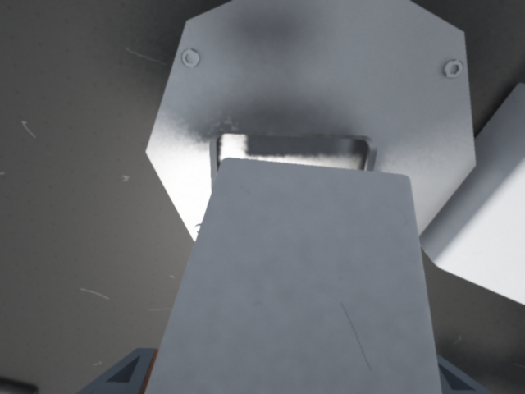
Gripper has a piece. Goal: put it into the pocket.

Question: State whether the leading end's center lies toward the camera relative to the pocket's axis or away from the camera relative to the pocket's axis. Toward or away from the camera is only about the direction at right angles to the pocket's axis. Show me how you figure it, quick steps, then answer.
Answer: Leading end at x=308, y=198, pocket at x=290, y=182
Gap along the axis ≈ 19.8 mm
Pushed straight in, it lands at x=302, y=175
Its miss has a component of 4.0 px toward the camera
Scale that way ≈ 2.4 px/mm
Offset = 4.0 / 2.4 = 1.7 mm
Answer: Toward
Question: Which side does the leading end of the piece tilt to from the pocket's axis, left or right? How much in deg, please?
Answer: Right, 14 degrees
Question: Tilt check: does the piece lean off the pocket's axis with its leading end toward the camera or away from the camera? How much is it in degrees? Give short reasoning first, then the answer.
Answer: If it were straight, the piece would be seen about 27° from end-on
It's seen about 52° from end-on
Its tail end leans 52 - 27 = 25° away from the camera, so its leading end points toward the camera
Answer: Toward, 25 degrees
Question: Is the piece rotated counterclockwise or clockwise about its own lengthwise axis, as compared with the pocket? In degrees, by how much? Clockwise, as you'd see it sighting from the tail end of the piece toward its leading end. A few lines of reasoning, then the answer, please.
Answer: Across its leading end, its midline runs from x=226, y=189 to x=396, y=208
Matched to the pocket, that would run from x=225, y=188 to x=395, y=209
So it's rolled about 1° counterclockwise
Answer: Counterclockwise, 1 degree
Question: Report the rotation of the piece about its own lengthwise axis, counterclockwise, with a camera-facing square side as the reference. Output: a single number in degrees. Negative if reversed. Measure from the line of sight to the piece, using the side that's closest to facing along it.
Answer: -2
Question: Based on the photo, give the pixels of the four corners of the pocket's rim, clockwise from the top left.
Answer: x=214, y=135, x=373, y=141, x=357, y=223, x=216, y=218
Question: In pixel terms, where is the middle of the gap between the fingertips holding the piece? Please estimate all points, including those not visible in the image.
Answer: x=286, y=362
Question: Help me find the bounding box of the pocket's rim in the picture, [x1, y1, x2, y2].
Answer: [214, 135, 373, 223]
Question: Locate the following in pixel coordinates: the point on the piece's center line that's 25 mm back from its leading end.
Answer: x=301, y=268
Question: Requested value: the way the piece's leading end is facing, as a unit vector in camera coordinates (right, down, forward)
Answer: [0.16, -0.79, 0.60]
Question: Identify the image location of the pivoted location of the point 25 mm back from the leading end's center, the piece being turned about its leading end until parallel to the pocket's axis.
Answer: x=319, y=241
